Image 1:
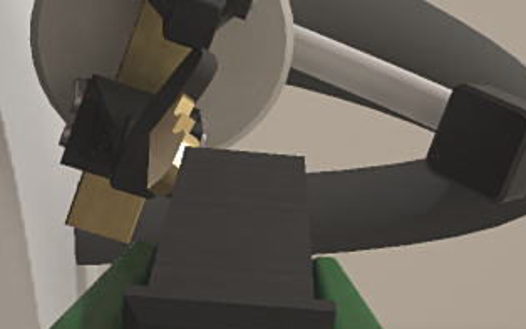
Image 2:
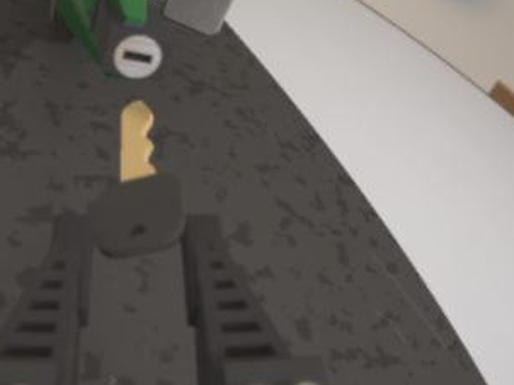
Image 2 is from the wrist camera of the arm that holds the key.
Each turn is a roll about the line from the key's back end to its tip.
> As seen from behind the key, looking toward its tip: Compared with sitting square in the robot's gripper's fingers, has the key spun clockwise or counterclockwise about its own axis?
Counterclockwise
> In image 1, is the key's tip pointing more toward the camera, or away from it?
Toward
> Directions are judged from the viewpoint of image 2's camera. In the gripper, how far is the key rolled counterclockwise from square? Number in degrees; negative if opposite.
18
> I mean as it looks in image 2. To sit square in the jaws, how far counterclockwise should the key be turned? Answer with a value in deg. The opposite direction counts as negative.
-18
